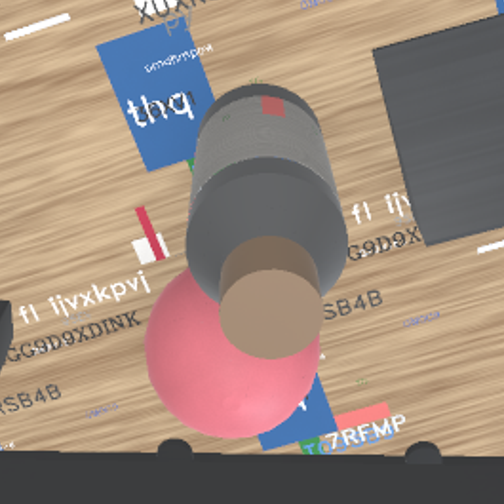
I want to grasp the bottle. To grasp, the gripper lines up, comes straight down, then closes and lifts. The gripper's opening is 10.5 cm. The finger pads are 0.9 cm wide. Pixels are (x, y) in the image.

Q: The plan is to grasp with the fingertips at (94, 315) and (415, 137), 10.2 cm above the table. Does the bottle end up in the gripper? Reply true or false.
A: false
